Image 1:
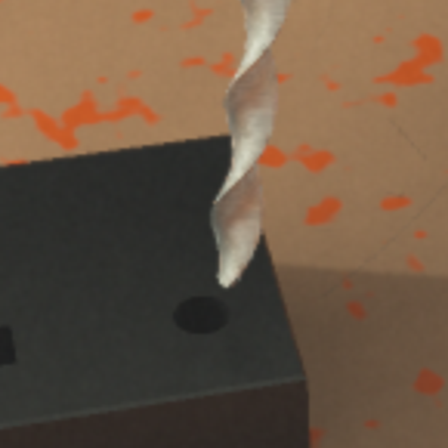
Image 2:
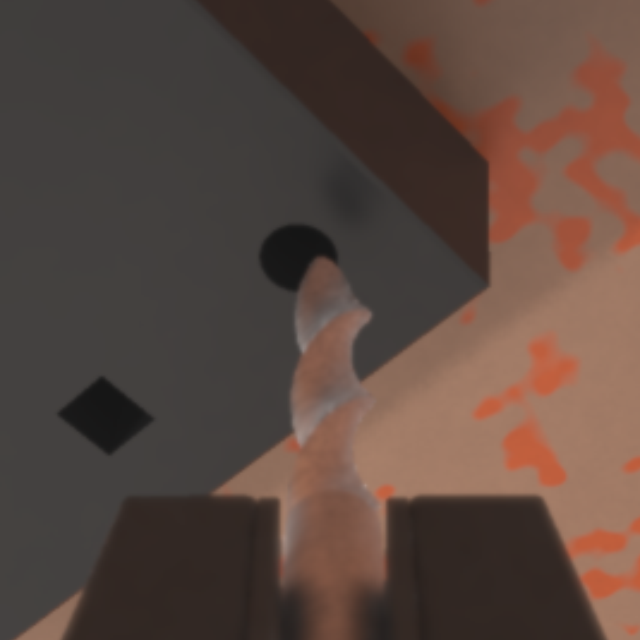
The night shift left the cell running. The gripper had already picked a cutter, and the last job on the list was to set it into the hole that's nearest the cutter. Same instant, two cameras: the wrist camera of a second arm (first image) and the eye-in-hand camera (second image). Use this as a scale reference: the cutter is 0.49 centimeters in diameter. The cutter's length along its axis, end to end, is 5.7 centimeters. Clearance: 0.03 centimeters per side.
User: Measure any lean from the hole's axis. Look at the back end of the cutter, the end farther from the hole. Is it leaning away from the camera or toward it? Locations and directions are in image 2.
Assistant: Toward it
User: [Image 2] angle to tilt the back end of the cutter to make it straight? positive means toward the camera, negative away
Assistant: -10°
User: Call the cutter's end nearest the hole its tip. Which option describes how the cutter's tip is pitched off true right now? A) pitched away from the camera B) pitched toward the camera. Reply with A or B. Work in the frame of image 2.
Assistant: A
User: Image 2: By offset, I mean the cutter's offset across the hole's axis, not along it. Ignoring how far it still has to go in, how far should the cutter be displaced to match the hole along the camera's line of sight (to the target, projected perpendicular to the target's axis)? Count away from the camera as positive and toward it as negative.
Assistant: +2 mm
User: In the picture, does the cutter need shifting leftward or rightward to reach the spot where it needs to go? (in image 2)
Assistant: It needs shifting leftward.
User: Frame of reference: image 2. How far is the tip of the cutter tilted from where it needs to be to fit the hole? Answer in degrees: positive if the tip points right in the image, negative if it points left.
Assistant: -2°
